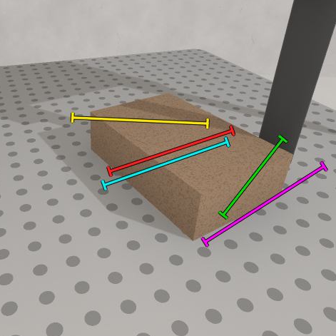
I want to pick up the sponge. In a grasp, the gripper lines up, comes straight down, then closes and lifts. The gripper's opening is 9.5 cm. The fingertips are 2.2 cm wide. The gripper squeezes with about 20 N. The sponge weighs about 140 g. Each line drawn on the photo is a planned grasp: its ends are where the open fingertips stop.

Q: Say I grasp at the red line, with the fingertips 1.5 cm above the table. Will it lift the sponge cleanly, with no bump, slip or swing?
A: Yes.
